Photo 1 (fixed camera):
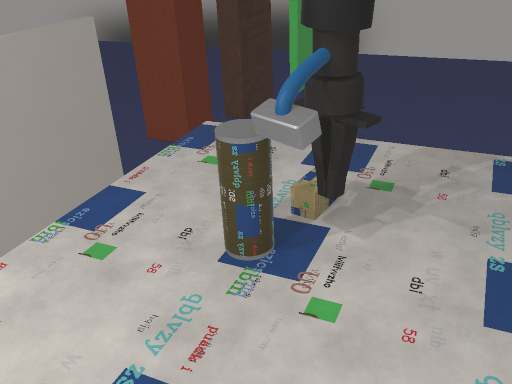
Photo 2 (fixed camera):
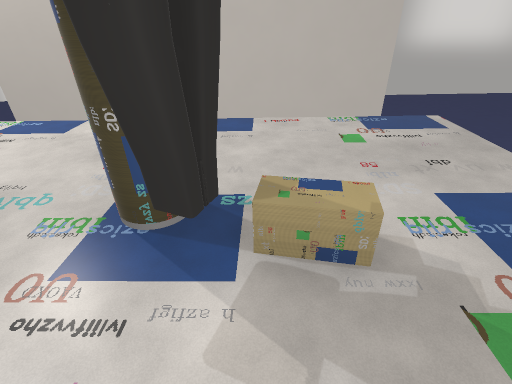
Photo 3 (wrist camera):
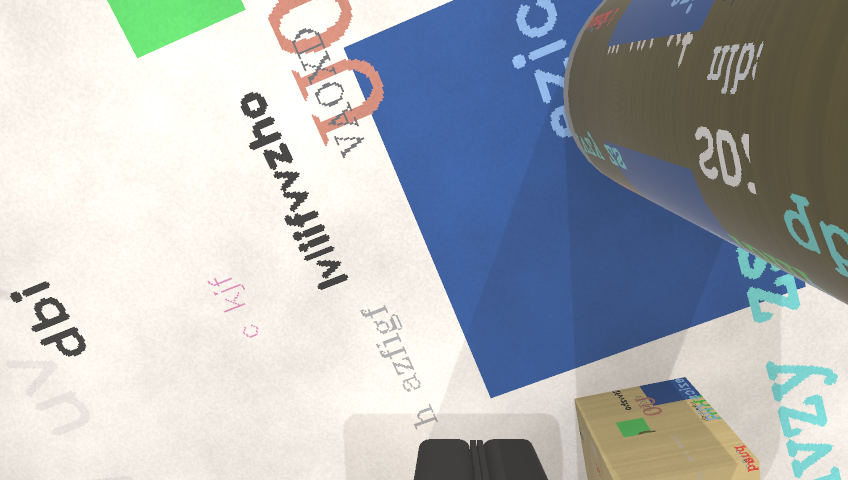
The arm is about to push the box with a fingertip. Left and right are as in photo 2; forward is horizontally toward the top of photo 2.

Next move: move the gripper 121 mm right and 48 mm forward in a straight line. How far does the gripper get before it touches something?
All the way
